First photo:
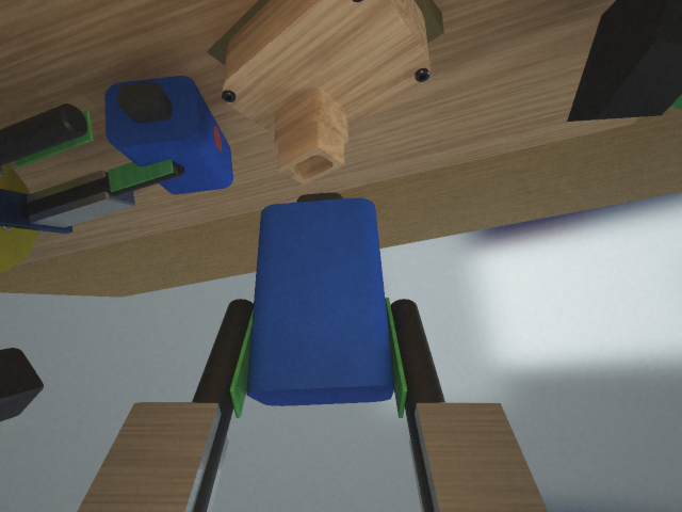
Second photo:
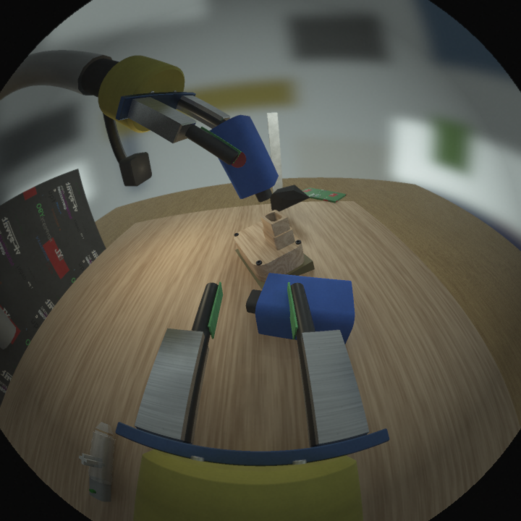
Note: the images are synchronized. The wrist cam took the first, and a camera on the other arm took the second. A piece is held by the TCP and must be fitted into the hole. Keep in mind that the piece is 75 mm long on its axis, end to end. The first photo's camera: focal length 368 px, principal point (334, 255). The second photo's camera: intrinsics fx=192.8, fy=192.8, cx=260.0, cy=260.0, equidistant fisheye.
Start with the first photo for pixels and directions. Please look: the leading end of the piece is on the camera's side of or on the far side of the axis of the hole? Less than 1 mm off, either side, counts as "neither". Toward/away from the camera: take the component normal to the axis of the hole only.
Camera's side

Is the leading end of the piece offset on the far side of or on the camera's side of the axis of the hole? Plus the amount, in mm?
Camera's side, 3.9 mm

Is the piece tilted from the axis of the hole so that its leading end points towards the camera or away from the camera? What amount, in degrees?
Away, 10°

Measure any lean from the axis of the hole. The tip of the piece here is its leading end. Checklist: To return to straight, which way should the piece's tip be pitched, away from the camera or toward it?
The tip should be pitched 10° toward the camera.

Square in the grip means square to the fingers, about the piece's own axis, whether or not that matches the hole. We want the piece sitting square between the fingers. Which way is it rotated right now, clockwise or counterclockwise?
Right now it's rotated counterclockwise, by 5°.

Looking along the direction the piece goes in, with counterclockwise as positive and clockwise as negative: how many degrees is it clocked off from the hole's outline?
-35°

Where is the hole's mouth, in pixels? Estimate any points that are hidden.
(311, 167)

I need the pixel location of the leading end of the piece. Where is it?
(320, 201)

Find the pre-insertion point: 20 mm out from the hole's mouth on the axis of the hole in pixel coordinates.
(310, 208)

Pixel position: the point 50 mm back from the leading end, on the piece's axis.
(322, 318)

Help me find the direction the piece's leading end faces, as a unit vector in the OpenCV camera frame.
[-0.03, -0.87, 0.49]

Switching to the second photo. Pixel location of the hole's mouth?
(273, 216)

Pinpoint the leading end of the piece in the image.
(265, 197)

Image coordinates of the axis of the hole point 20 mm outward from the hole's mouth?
(268, 197)

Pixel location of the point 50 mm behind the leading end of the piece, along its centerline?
(241, 149)

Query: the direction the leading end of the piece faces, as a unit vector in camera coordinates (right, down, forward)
[0.42, 0.74, 0.52]

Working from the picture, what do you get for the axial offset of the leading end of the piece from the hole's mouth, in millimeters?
18.7 mm

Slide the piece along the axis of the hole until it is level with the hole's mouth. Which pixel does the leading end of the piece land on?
(270, 214)

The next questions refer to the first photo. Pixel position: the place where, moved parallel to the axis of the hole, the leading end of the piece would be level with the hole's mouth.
(320, 162)

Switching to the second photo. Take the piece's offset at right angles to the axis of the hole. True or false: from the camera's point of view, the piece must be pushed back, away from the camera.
False

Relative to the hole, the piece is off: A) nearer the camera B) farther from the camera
B
